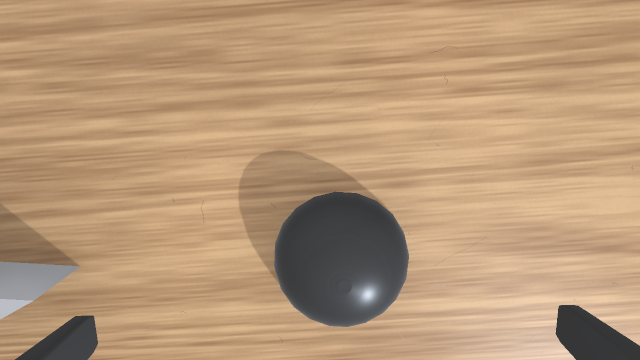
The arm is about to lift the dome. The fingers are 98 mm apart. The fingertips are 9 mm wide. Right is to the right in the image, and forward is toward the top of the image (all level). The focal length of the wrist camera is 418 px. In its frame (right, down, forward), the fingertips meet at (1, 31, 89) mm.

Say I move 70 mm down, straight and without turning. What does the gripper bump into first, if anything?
The table

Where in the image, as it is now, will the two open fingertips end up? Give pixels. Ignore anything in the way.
(193, 225) and (453, 219)
